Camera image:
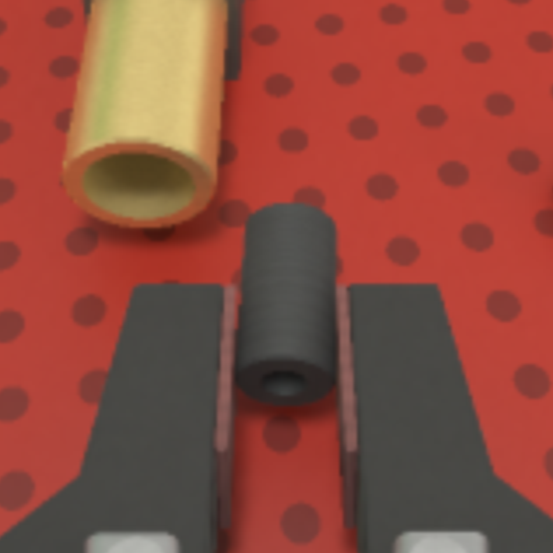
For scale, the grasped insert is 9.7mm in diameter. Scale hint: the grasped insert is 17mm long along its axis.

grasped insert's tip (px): (290, 229)
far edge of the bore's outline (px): (138, 218)
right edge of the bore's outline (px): (195, 189)
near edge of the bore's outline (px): (138, 152)
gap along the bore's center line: 3.1 mm
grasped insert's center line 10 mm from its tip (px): (287, 316)

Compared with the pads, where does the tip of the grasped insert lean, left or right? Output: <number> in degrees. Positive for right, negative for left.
2

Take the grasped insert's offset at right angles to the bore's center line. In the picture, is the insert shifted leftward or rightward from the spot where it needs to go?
It's shifted rightward.

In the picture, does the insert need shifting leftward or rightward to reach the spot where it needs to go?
It needs shifting leftward.

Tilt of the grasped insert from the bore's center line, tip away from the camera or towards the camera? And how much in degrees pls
1 degree away

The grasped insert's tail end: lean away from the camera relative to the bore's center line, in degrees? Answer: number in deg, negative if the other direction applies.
-1

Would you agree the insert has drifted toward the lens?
No

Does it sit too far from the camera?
Yes.
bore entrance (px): (138, 186)
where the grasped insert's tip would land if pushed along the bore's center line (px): (291, 204)
